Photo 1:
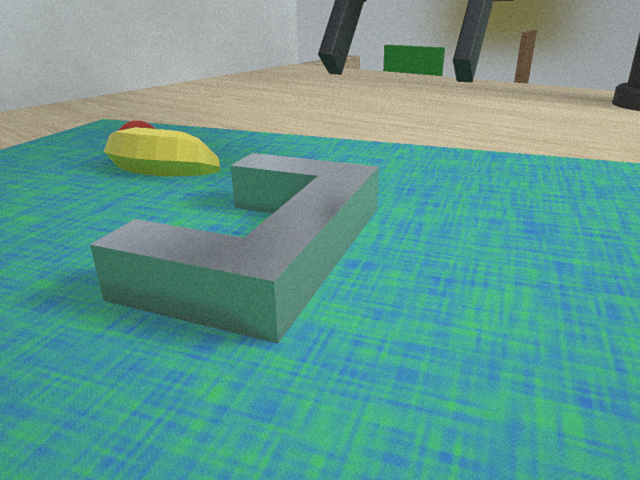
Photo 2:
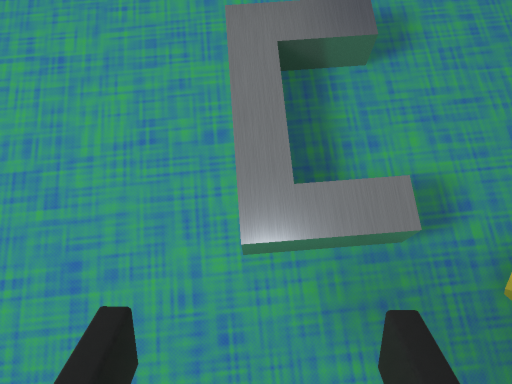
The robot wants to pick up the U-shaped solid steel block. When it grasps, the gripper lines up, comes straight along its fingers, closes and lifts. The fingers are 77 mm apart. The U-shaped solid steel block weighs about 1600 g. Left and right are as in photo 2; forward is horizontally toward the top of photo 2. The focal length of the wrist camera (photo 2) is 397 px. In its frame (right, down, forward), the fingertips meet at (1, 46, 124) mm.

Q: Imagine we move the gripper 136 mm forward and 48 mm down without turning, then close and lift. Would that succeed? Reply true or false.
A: false

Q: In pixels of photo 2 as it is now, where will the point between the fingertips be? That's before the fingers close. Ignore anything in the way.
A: (257, 68)
